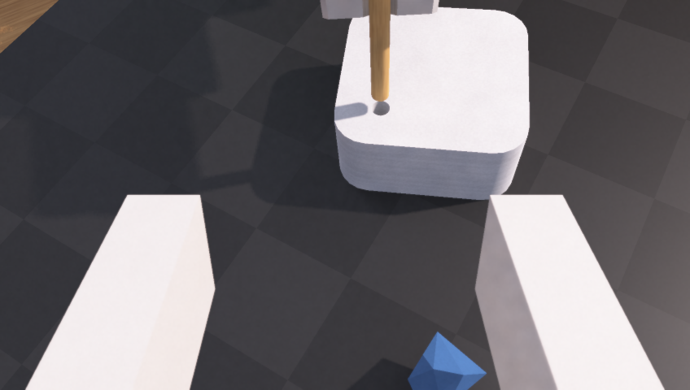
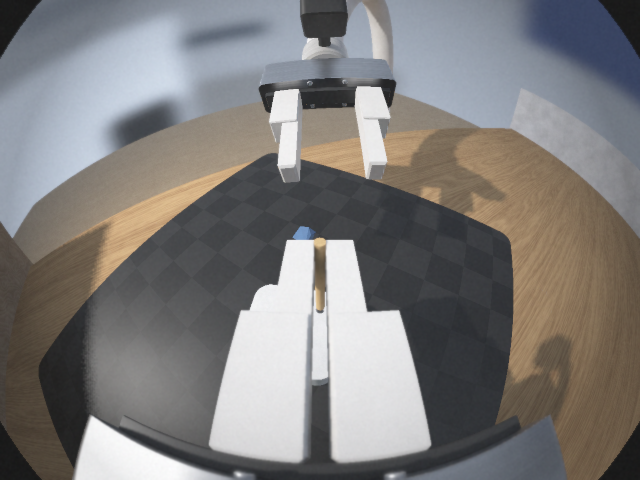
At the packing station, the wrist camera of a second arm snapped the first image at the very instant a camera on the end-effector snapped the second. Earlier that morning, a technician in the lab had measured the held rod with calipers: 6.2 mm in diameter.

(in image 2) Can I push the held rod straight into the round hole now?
Not yet. Swing the held rod's top 4 deg closer to the camera, pivoting on its leading end. Shift the held rod 1 mm farther from the camera. Then slide it straight in.
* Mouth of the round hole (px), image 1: (380, 108)
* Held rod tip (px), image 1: (380, 94)
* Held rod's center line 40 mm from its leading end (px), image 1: (379, 11)
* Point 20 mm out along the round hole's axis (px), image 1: (380, 70)
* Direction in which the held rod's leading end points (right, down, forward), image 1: [0.05, 0.44, 0.90]
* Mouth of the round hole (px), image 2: (320, 309)
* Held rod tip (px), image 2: (320, 306)
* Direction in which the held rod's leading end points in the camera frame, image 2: [0.00, 0.73, 0.68]
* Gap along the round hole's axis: 7 mm
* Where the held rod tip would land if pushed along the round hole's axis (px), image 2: (320, 310)
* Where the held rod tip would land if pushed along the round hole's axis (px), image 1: (380, 106)
